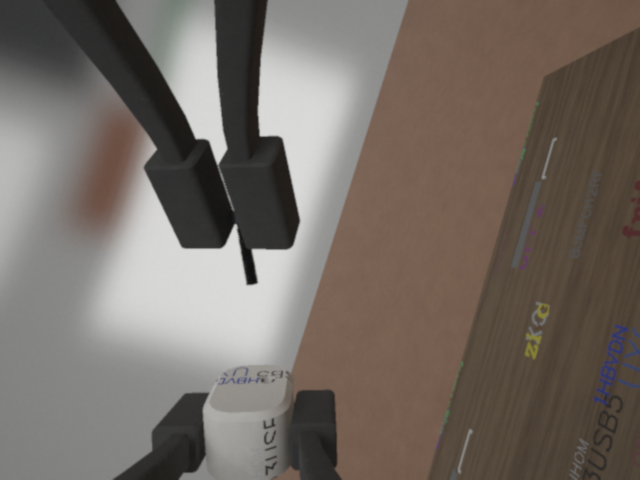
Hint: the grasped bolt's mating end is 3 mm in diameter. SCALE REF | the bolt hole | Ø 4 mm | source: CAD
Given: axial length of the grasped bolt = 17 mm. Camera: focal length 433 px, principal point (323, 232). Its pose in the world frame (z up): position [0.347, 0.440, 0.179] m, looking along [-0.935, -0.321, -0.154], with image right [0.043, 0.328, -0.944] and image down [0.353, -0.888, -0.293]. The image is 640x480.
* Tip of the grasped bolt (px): (252, 284)
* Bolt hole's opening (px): (268, 379)
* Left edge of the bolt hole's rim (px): (260, 380)
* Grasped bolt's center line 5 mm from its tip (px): (248, 262)
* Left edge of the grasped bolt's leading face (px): (245, 285)
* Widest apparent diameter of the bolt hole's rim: 16 px
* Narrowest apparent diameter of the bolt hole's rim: 7 px
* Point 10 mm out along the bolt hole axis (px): (266, 342)
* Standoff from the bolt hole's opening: 28.0 mm
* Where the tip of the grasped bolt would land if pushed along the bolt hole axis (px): (257, 399)
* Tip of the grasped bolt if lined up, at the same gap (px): (263, 274)
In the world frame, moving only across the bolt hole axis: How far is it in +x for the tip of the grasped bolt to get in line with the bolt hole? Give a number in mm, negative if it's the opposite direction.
-9.7
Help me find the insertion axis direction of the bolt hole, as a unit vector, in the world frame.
[0.23, -0.91, -0.33]
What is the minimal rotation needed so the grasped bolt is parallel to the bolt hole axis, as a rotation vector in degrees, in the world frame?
[-8, -1, -2]
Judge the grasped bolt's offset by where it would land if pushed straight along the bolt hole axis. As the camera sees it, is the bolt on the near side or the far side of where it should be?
the near side
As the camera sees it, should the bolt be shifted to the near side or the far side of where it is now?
the far side
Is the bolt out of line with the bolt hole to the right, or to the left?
left
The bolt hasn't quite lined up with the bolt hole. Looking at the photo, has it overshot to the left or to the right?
It has overshot to the left.
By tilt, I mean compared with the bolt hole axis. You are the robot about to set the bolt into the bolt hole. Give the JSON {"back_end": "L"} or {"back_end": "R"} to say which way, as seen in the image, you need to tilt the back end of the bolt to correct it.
{"back_end": "R"}
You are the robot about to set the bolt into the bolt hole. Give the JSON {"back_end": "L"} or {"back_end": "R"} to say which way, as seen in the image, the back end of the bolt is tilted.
{"back_end": "L"}
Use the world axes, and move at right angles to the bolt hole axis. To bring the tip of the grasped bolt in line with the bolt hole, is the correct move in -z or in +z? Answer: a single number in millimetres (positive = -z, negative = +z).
2.2
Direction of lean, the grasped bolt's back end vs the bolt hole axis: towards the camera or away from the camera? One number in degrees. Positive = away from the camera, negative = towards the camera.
3
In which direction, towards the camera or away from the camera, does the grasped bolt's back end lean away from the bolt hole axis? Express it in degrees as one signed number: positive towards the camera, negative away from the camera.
-3
